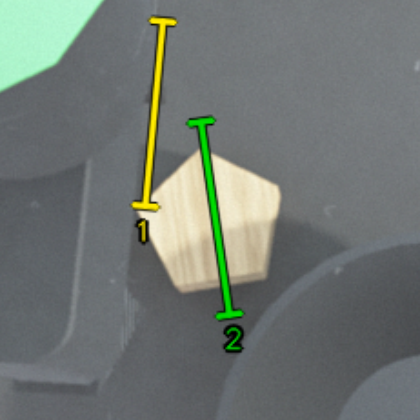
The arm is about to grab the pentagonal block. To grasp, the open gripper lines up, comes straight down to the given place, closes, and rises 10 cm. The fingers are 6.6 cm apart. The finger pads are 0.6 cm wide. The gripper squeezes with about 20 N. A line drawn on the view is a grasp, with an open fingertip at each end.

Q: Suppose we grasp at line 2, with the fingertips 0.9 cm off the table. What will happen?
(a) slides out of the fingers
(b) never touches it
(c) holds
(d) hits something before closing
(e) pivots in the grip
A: c
